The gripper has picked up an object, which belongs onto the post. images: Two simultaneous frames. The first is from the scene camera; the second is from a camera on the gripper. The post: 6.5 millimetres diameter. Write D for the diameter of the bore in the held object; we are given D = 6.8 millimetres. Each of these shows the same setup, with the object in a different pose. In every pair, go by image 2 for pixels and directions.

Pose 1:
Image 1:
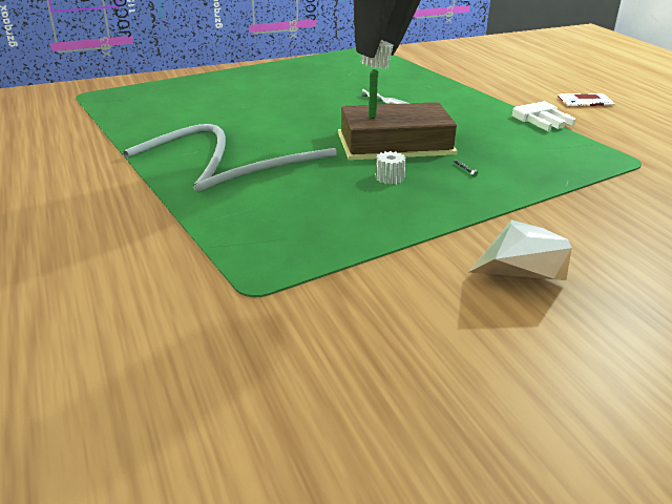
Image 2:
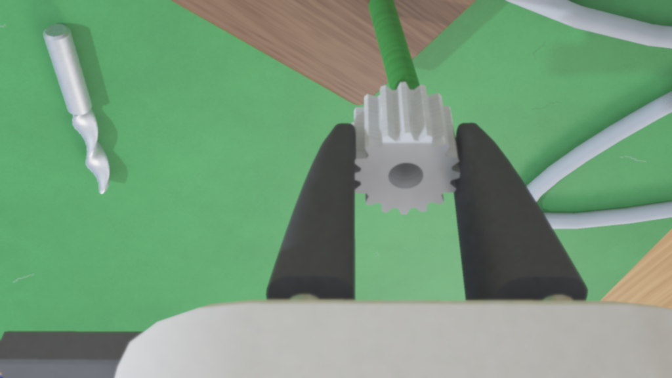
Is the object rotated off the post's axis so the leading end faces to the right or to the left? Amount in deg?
6 degrees right
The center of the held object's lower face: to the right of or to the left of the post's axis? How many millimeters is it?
2.8 mm left
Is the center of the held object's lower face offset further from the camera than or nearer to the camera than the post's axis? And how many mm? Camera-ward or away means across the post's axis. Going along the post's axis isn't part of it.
1.1 mm further
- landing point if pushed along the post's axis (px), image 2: (398, 112)

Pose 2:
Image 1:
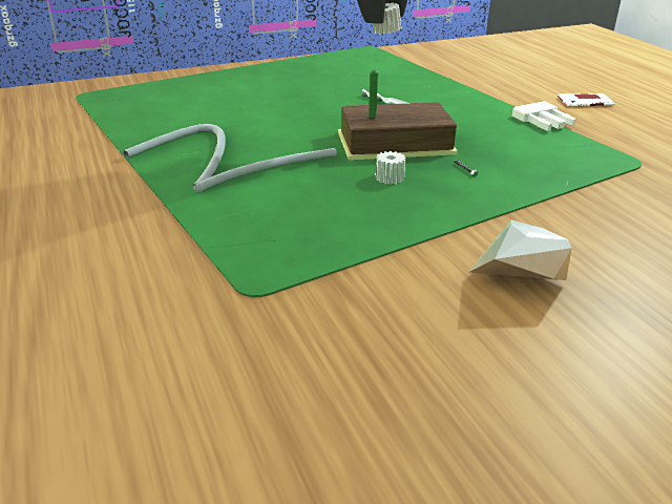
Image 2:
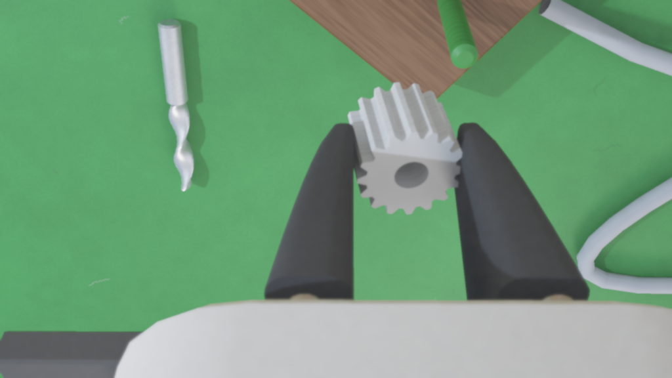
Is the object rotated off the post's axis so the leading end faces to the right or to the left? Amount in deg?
7 degrees left
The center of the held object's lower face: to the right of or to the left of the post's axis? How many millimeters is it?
18.0 mm left
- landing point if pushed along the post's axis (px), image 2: (389, 68)

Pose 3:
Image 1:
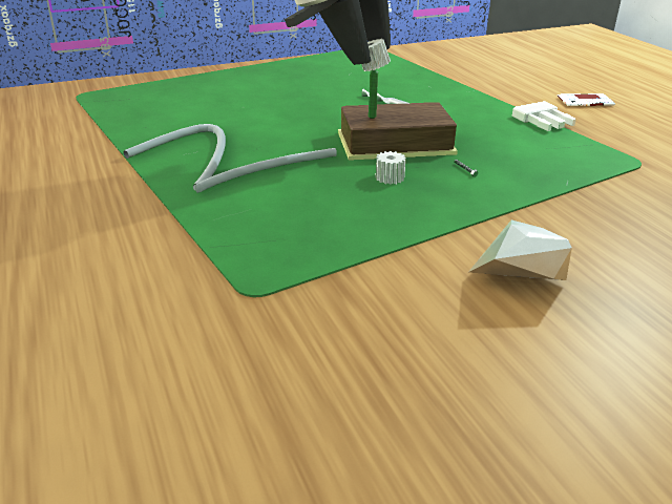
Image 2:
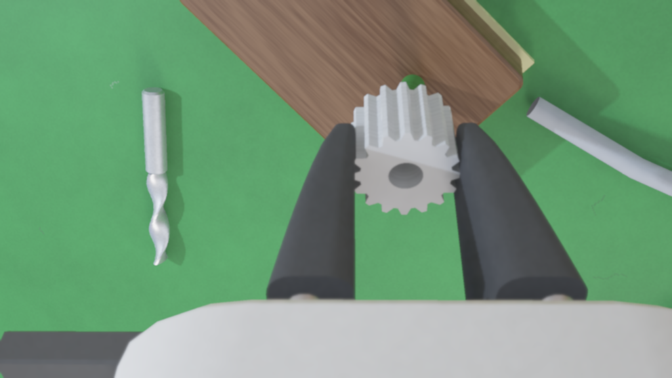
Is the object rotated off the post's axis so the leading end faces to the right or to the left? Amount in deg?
16 degrees left
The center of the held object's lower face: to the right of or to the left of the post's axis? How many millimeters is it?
0.9 mm right
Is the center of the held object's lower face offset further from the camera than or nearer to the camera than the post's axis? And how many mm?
4.5 mm nearer
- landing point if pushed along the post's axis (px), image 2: (404, 116)
